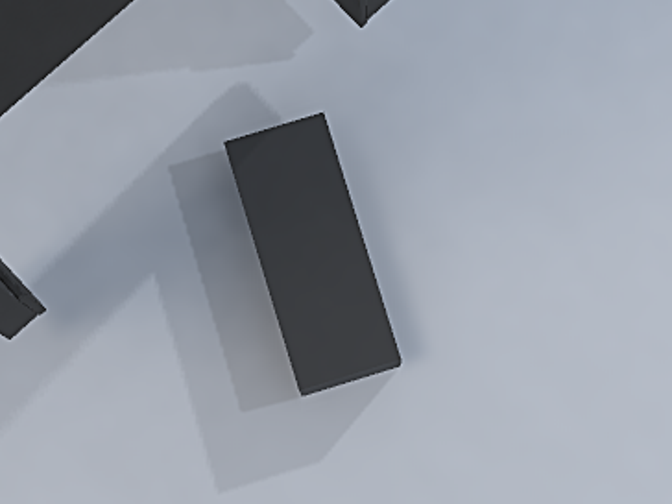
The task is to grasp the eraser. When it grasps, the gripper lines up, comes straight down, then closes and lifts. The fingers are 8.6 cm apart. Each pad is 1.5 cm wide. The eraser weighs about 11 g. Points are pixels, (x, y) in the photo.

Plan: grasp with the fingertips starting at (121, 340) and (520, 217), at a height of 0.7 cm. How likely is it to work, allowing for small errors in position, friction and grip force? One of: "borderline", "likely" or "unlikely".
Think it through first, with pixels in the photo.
Way in: clear.
The fingers overlap it by 0.4 cm from their tips.
Width at the pads: 2.0 cm
Once gripped, the pads press on it head-on.
Weight: about 11 g
Center of mass: (312, 255), 0.6 cm horizontally from the middle of where it's gripped
The pads can hold that.
Answer: likely
